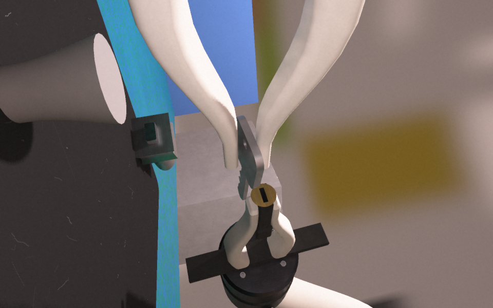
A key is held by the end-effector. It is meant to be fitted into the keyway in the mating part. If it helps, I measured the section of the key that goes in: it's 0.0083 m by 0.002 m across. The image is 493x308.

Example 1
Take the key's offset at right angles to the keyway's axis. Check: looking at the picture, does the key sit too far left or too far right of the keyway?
Too far left

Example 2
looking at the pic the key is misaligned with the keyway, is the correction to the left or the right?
to the right

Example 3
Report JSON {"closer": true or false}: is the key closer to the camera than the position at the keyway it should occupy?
{"closer": true}

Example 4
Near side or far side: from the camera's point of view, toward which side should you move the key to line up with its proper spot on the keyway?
Far side

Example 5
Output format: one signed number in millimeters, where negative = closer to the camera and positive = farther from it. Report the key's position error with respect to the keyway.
-4.2

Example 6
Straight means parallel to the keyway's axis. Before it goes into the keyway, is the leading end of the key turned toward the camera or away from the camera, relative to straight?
away

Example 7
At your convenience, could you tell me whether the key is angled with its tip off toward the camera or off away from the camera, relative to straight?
Away

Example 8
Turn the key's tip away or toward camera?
toward

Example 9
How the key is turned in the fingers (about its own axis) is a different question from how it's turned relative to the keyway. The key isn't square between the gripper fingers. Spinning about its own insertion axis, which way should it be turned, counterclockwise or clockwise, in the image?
clockwise

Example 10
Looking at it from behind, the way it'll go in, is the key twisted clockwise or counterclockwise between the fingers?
counterclockwise

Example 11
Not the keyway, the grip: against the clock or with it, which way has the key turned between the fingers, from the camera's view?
against

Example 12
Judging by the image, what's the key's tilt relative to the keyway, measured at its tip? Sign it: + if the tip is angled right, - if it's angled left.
-4°
